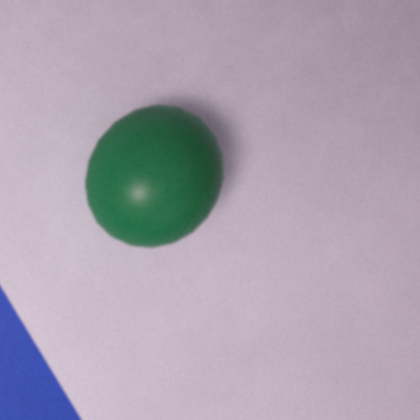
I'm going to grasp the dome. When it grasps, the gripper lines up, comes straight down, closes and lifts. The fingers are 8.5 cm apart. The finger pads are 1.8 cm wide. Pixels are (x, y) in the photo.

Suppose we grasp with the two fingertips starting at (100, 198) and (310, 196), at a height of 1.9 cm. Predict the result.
It slips out of the fingers as they lift.
